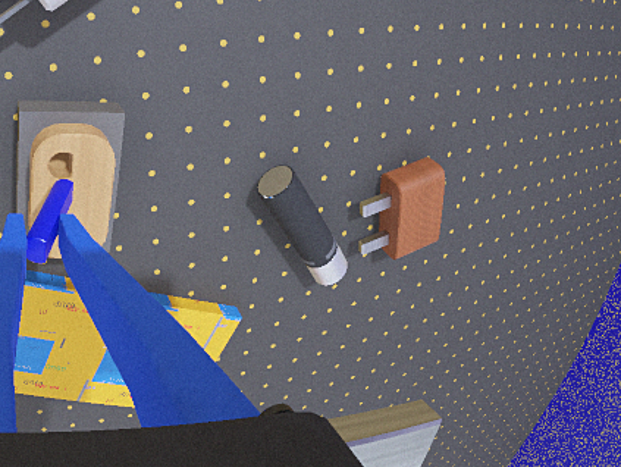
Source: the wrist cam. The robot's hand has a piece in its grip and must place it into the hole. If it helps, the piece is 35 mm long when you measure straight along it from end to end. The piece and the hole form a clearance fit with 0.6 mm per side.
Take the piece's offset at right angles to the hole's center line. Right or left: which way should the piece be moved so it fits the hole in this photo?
right
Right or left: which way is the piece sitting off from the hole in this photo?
left
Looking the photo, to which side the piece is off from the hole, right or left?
Left
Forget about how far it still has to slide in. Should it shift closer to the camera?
Yes
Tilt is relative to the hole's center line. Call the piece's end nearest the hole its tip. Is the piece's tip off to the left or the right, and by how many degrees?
The right, 20°
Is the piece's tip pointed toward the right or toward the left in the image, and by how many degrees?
Toward the right, 20°
